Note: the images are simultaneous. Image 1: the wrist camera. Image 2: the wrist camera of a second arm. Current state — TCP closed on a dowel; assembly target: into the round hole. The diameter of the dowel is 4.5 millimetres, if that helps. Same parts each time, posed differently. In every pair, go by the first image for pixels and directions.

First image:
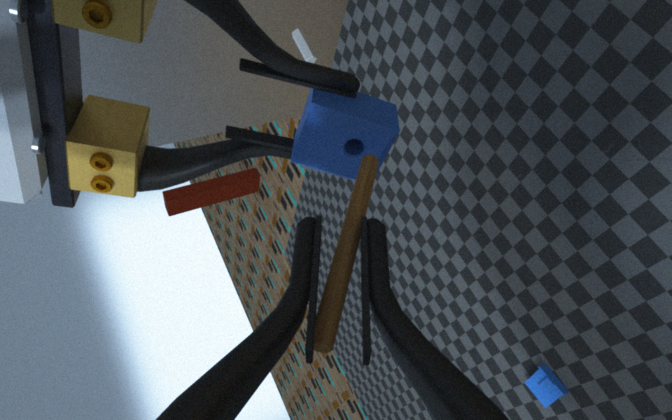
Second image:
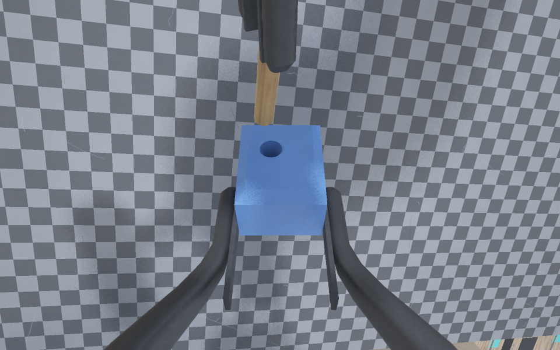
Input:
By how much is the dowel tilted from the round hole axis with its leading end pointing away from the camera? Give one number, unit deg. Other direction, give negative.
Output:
-2

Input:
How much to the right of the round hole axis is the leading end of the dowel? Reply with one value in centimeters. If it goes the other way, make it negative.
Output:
0.42
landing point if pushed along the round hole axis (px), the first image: (369, 147)
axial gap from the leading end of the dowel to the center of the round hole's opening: 0.57 cm

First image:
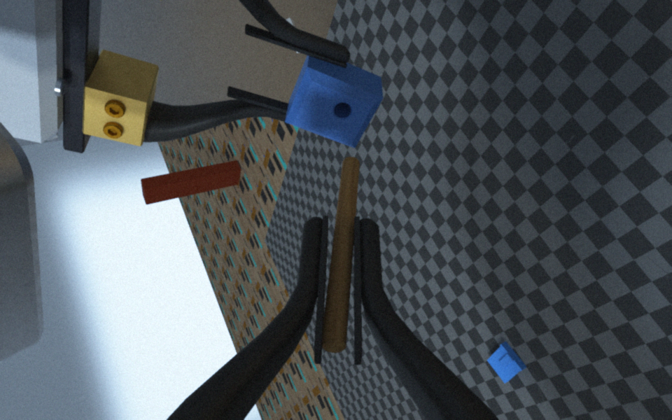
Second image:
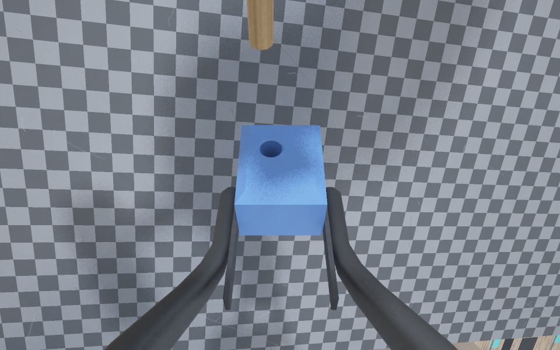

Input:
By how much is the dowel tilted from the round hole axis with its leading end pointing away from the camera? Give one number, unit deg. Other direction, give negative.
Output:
0

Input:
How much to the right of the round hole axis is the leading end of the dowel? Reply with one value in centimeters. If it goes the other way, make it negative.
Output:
0.26
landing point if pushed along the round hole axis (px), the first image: (351, 110)
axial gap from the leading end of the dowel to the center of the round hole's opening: 2.62 cm

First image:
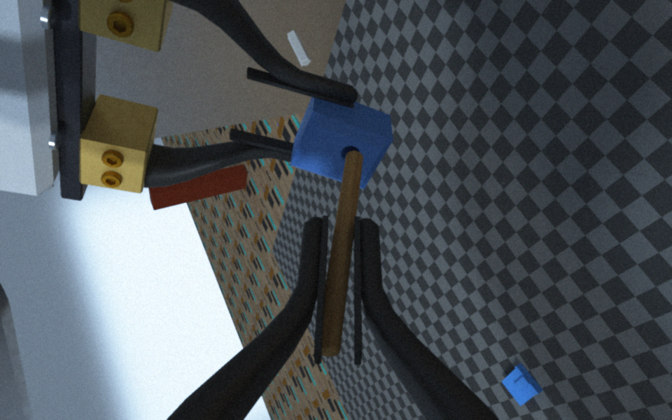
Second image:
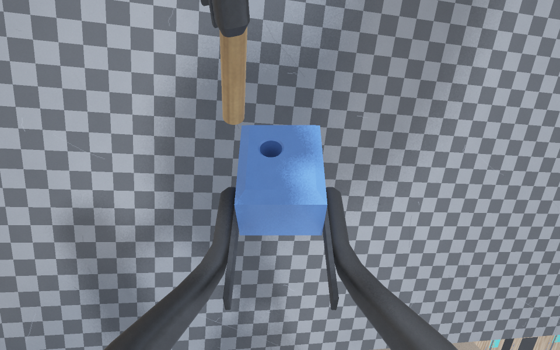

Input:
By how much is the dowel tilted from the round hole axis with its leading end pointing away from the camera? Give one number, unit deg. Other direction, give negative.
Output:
-4

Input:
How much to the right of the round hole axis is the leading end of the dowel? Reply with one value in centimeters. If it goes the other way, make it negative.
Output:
0.11
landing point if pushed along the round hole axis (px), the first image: (354, 131)
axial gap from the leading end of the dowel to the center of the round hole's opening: 1.16 cm
